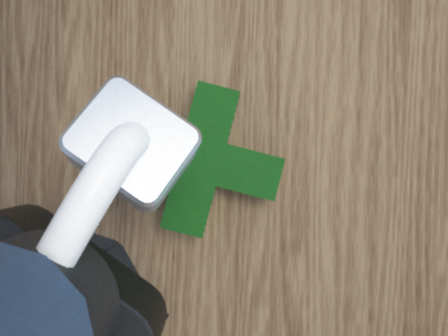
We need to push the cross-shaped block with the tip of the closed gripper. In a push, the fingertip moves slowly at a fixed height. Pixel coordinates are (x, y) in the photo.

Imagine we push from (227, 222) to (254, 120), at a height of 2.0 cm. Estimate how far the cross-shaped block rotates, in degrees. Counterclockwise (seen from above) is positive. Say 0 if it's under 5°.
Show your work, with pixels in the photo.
In the photo, it goes mostly up.
The center of mass is at (201, 159).
The push's line passes right of the center of mass.
Pushing up, right of the center of mass, turns it counterclockwise.
Answer: 49
